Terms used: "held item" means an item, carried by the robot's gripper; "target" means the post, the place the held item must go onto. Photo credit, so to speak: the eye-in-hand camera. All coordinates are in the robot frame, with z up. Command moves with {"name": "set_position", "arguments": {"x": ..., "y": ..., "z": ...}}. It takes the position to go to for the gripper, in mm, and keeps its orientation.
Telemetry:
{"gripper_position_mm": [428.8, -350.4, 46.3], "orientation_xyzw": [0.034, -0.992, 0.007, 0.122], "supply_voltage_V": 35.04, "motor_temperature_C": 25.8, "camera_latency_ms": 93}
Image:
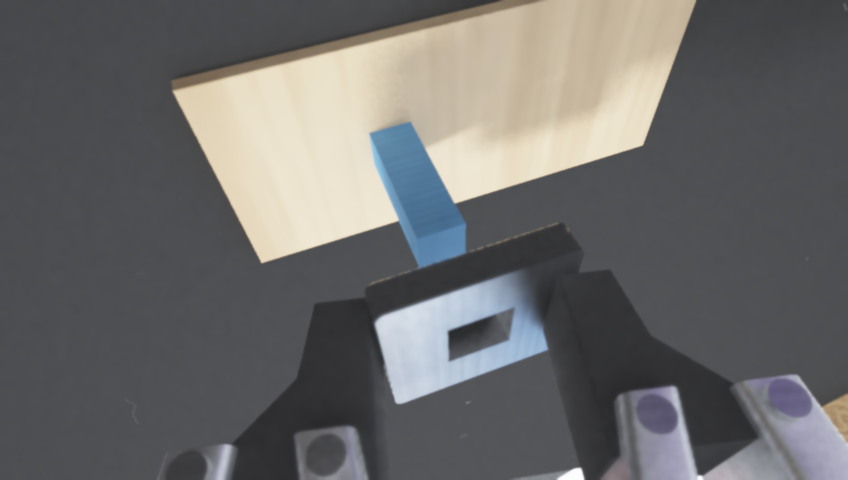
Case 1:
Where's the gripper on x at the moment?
428.8 mm

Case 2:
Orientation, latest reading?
[0.034, -0.992, 0.007, 0.122]

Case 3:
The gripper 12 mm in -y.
{"name": "set_position", "arguments": {"x": 428.8, "y": -362.4, "z": 46.3}}
